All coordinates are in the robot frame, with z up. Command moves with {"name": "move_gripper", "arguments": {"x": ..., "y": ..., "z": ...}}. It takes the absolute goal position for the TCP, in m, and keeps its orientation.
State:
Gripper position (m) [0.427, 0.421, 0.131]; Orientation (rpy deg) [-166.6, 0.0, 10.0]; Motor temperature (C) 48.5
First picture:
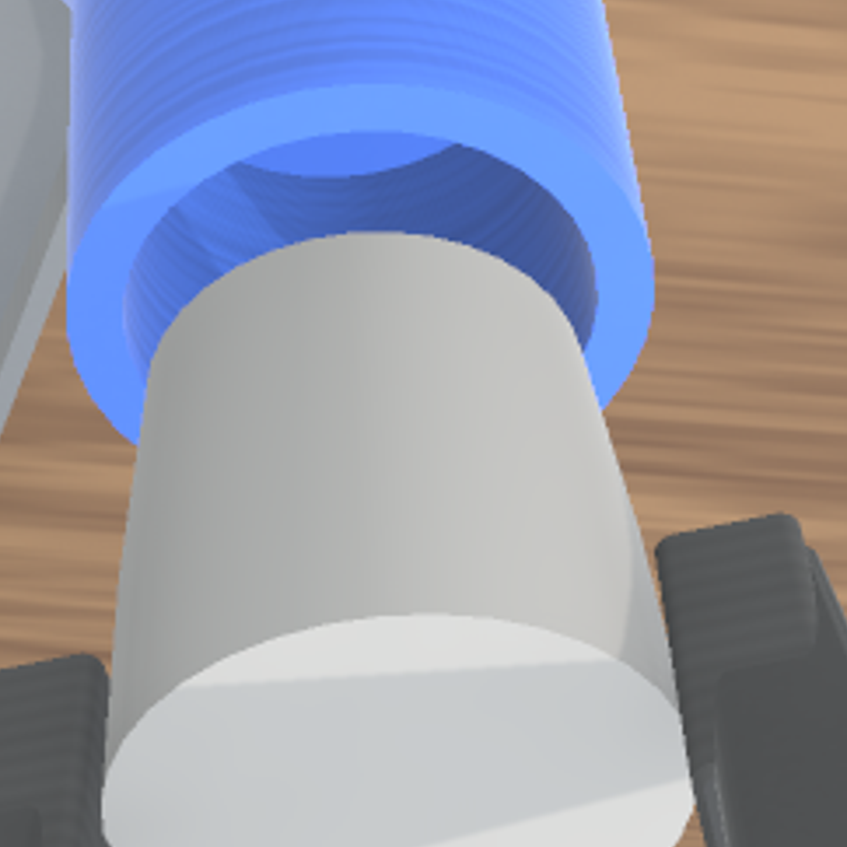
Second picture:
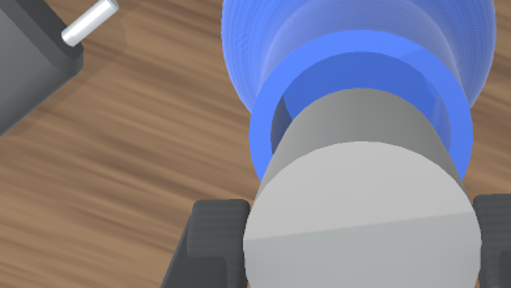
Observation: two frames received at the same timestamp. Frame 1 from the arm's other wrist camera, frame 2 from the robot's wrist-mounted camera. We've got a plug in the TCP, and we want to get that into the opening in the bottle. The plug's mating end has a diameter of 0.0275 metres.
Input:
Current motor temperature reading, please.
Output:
48.5 C
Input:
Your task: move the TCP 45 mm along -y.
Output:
{"name": "move_gripper", "arguments": {"x": 0.427, "y": 0.376, "z": 0.131}}
